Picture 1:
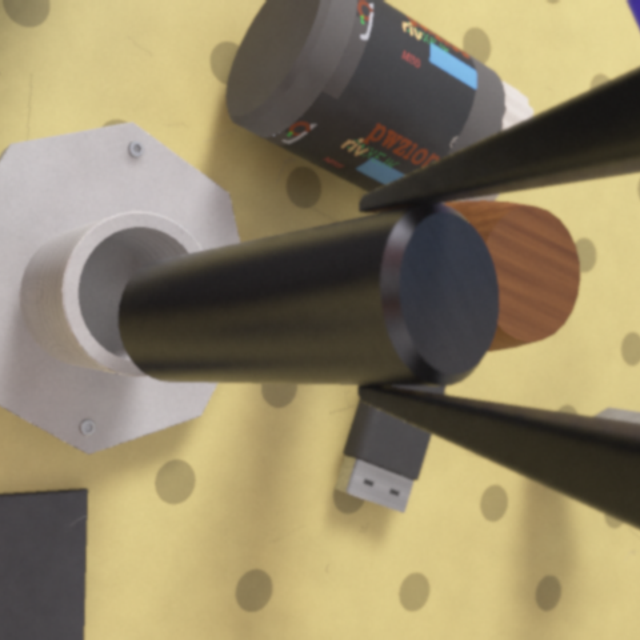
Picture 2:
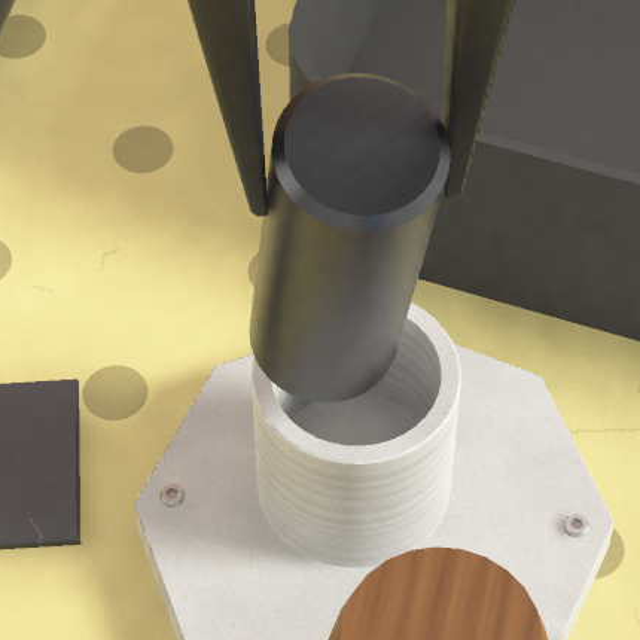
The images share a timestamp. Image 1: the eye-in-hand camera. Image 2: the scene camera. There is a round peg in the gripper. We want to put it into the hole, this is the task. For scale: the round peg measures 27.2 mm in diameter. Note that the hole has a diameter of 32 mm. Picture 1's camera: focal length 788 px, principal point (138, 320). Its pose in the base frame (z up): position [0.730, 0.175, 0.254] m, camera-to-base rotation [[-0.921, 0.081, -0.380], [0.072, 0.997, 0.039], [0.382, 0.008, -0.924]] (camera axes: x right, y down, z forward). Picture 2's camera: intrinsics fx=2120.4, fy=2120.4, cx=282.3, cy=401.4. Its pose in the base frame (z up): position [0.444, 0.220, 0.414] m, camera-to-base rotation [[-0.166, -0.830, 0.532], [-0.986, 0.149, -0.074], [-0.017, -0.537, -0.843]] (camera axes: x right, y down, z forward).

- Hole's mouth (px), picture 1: (142, 294)
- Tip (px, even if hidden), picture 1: (165, 320)
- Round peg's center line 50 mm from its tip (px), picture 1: (336, 304)
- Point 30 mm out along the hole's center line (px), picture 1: (199, 290)
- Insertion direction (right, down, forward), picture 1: [-0.38, -0.01, 0.92]
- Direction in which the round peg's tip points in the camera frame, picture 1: [-0.55, 0.06, 0.83]
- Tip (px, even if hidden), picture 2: (323, 337)
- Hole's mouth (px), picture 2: (356, 373)
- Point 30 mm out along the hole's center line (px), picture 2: (358, 279)
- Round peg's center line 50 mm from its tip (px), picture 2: (348, 212)
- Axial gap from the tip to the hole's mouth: 0.0131 m
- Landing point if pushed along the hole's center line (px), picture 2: (323, 376)
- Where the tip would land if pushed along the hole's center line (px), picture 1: (142, 320)
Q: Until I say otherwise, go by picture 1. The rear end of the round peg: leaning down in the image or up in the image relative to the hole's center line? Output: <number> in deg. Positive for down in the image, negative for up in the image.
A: -4
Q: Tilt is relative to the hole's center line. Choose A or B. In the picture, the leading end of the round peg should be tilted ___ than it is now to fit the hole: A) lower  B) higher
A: B
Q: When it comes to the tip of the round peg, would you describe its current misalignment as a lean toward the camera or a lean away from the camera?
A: Toward
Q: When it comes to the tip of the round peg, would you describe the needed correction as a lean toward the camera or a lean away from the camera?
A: Away
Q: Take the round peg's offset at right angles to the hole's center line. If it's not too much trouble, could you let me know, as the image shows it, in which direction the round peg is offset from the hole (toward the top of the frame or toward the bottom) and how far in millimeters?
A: Toward the bottom of the frame, 6.2 mm
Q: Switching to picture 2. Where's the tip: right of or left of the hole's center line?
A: Left
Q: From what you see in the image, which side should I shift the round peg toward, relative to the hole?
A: The right
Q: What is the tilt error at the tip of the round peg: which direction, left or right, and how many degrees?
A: Left, 5°
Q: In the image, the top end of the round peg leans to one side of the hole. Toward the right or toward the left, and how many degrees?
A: Toward the right, 5°
